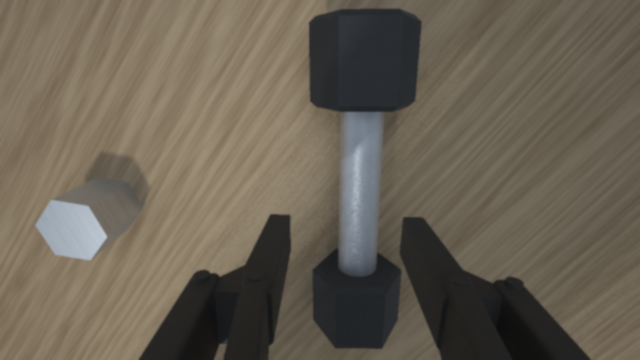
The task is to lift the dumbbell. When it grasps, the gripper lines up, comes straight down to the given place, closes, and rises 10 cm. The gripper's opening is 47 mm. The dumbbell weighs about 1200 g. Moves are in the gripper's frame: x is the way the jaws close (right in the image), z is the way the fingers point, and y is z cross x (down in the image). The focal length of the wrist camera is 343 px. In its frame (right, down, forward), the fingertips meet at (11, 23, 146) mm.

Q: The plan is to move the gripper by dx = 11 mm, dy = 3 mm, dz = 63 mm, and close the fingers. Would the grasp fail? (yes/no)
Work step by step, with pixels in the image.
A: Open fingertips: (319, 189) and (397, 191)
Their height above the table: 22 mm
Way in: clear.
The fingers overlap it by 15 mm from their tips.
Width at the pads: 23 mm
Once gripped, the pads press on it head-on.
Weight: about 1200 g
Center of mass: (359, 192), 0 mm horizontally from the middle of where it's gripped
The pads can hold that.
Answer: no
